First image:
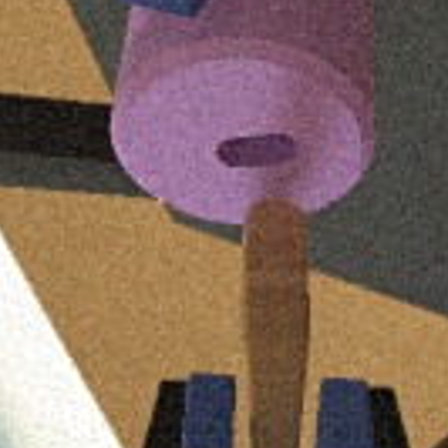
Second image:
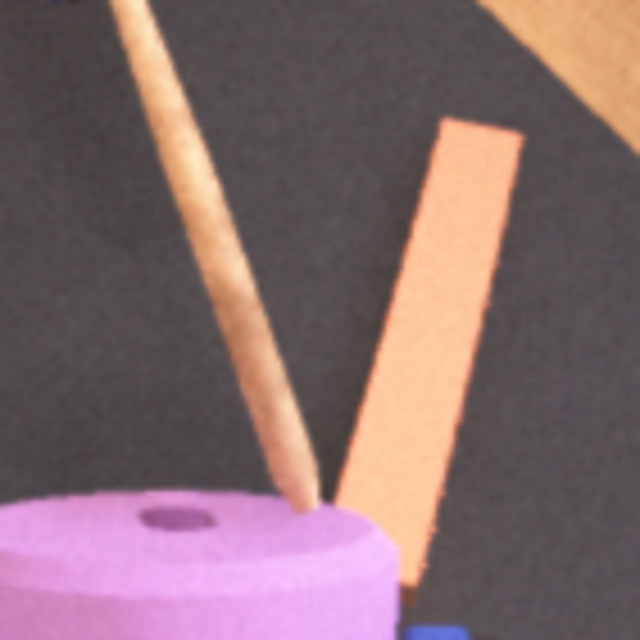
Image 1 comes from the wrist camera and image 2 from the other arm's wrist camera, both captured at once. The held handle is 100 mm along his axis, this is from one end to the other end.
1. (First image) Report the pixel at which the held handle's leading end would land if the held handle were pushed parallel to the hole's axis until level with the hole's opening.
(275, 201)

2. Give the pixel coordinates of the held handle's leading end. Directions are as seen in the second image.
(307, 508)

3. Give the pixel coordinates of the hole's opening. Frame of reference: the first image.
(257, 150)

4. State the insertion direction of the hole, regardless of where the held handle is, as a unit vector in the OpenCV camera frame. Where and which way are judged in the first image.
[0.04, -0.80, 0.60]

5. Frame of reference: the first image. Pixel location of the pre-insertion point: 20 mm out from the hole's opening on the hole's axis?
(252, 242)

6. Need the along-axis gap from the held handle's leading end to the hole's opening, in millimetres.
0.7 mm

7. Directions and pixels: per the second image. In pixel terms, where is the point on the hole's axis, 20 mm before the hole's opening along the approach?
(176, 318)

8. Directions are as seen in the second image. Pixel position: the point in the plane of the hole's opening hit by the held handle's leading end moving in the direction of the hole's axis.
(307, 515)

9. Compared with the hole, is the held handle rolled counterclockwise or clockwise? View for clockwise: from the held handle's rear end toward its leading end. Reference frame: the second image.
clockwise

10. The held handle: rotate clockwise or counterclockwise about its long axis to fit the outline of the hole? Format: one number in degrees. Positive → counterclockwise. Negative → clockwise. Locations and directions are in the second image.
13

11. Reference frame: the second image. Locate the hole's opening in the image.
(177, 518)

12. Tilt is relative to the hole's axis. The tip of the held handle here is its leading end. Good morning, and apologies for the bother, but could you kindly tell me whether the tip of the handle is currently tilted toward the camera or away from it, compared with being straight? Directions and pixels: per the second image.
Toward

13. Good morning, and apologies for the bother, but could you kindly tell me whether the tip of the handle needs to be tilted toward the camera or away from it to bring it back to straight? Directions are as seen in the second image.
Away

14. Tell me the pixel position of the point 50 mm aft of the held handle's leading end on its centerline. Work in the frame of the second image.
(143, 42)

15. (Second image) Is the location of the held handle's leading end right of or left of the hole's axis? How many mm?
right, 13.0 mm

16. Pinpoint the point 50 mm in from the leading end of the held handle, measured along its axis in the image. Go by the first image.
(275, 380)

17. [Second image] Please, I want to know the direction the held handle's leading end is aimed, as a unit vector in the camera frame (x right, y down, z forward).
[0.33, 0.94, 0.10]

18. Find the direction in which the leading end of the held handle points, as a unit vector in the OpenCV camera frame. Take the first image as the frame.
[0.01, -0.56, 0.83]

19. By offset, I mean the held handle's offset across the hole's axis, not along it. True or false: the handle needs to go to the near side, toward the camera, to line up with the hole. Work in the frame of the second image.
True

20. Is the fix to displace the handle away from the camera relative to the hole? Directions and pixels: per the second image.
No

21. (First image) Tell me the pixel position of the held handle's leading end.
(274, 204)
